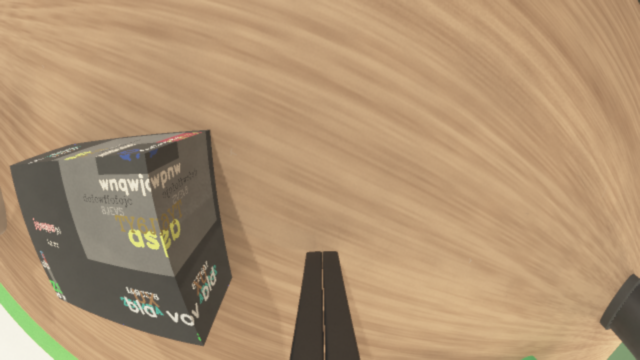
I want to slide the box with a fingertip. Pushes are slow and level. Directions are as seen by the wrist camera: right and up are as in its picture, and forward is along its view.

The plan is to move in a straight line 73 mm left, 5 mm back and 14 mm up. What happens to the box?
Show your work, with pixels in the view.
The push goes from [322, 256] to [161, 219].
In the view, it goes mostly left.
The center of mass is at [111, 228]. Projected to the push's height, it's at [133, 212].
The push's line passes through the center of mass.
Pushing left, through the center of mass, slides it with almost no turn.
Answer: It slides along with almost no turn.
